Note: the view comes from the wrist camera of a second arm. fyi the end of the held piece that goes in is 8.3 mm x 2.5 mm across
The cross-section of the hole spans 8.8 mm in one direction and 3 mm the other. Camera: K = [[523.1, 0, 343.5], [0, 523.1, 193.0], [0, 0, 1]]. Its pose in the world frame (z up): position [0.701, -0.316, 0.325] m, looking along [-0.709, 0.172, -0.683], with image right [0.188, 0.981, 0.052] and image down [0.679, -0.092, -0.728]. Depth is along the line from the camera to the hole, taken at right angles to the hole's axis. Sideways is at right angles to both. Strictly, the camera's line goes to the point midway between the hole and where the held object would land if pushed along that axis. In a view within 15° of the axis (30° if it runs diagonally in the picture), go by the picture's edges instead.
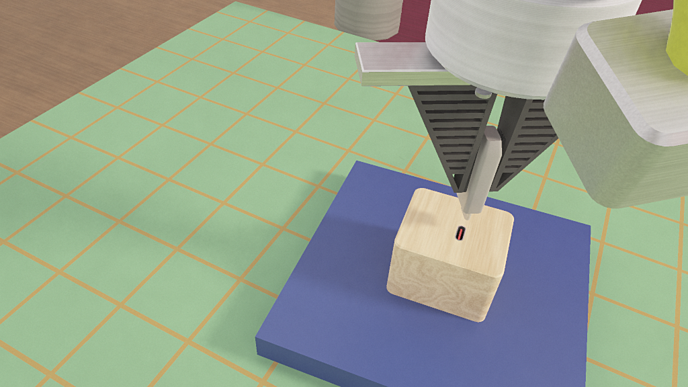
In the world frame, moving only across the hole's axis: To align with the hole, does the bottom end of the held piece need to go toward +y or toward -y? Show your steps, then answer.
Move to the right ≈ 0.4 mm, along [0.53, 0.85, 0.00]
Move further from the camera ≈ -5.0 mm, along [-0.85, 0.53, 0.00]
y: 0.4 × 0.85 + -5.0 × 0.53 = -2.3 mm
Answer: -y

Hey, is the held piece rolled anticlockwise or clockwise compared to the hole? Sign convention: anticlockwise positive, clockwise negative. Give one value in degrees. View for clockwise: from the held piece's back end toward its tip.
+26

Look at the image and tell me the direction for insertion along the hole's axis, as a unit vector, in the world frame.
[0.00, 0.00, -1.00]

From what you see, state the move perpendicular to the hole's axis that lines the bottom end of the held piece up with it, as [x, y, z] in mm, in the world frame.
[4.4, -2.2, 0.0]

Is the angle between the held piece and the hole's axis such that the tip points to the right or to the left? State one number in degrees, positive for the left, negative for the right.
+1

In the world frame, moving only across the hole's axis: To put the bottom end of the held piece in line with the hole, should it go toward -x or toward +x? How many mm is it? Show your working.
Move to the right ≈ 0.4 mm, along [0.53, 0.85, 0.00]
Move further from the camera ≈ -5.0 mm, along [-0.85, 0.53, 0.00]
x: 0.4 × 0.53 + -5.0 × -0.85 = 4.5 mm
Answer: 4.5 mm +x

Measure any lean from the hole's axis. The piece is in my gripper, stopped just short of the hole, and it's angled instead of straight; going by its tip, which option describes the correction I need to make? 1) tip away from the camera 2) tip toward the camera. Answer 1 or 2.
2

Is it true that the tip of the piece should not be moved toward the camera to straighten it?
No

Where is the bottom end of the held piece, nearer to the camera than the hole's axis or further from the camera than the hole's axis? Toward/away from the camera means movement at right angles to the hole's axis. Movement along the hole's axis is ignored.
further

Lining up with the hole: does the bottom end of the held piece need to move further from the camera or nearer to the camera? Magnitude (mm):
5.0 mm nearer
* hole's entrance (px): (460, 233)
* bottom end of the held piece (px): (465, 213)
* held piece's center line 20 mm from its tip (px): (475, 181)
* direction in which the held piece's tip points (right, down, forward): [-0.05, 0.70, 0.71]
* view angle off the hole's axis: 45°
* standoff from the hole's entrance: 7.5 mm
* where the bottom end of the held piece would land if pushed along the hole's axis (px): (461, 225)
